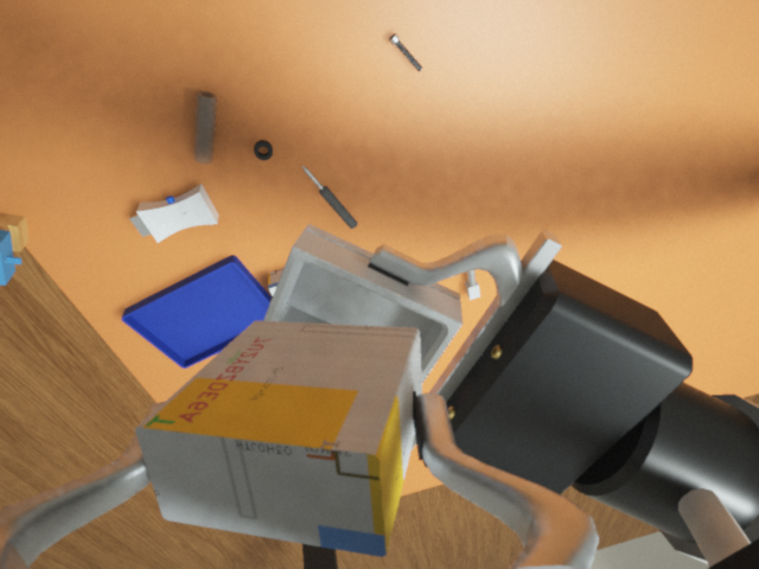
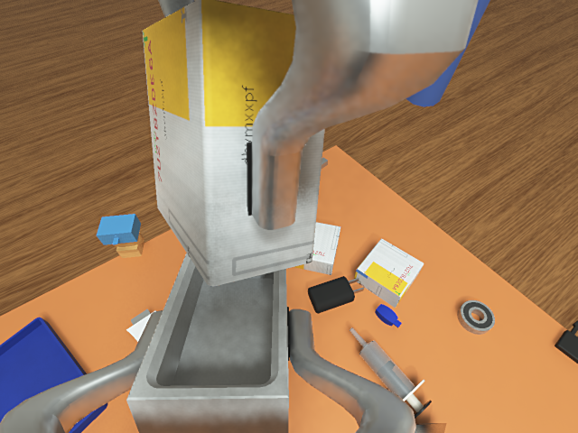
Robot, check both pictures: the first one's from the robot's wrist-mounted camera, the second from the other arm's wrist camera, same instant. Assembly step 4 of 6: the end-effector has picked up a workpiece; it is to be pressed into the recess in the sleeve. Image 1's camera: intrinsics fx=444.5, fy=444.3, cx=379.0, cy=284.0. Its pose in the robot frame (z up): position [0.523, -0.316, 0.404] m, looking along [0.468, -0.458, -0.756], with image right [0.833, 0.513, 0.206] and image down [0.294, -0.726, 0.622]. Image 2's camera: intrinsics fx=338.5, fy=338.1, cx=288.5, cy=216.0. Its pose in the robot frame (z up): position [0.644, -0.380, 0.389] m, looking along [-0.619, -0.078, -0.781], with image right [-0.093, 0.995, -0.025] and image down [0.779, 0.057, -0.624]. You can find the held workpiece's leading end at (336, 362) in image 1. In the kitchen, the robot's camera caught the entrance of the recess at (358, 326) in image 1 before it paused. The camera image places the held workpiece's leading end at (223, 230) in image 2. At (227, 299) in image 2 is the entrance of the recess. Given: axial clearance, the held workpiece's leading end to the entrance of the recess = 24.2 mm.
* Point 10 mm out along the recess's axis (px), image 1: (353, 342)
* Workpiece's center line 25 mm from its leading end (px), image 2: (223, 146)
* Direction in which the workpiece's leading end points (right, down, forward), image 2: [-0.06, 0.93, 0.36]
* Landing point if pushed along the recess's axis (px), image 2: (230, 291)
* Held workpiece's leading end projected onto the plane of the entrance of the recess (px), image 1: (349, 321)
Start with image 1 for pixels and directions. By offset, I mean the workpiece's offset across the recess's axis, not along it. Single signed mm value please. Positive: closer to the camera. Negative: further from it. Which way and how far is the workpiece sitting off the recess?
1.1
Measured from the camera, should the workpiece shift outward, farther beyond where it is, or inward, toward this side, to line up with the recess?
Outward
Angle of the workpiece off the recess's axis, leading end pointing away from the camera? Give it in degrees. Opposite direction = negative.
4.3
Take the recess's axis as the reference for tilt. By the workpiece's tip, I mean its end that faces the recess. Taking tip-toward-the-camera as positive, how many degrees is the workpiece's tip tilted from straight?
-4.3 degrees
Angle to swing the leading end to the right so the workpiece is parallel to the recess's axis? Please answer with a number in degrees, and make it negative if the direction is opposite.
-8.1
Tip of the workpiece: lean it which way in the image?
Left
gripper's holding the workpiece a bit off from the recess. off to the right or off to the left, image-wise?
to the left
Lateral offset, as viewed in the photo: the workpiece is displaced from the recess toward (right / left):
Left
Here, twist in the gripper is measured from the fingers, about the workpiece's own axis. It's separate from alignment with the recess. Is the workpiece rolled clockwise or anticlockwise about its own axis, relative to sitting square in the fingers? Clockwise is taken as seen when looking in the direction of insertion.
Anticlockwise
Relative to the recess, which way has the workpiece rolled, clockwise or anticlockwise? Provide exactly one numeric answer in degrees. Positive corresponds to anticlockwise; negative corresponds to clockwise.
29.4
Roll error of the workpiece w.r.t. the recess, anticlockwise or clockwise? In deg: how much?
29.4 deg anticlockwise
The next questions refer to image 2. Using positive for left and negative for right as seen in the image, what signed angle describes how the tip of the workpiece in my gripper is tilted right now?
4.7°
